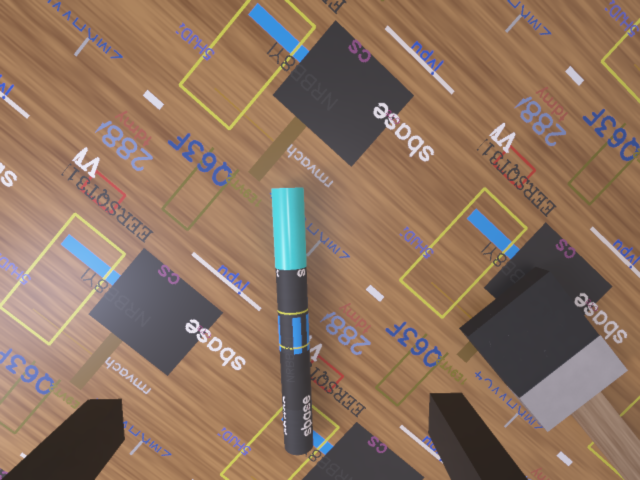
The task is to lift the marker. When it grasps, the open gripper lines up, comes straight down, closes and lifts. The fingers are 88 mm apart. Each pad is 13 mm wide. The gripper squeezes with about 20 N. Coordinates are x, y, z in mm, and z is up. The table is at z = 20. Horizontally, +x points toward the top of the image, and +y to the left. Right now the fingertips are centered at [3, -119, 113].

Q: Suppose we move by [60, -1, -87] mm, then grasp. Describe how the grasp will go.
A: It's held firmly, and lifts cleanly.

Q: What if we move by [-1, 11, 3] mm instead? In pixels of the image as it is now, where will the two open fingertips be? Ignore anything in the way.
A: [81, 425] and [393, 419]

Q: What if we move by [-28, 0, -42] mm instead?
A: [181, 418] and [393, 414]

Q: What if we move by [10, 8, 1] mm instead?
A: [94, 384] and [403, 379]

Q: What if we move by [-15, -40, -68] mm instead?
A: [283, 359] and [464, 356]
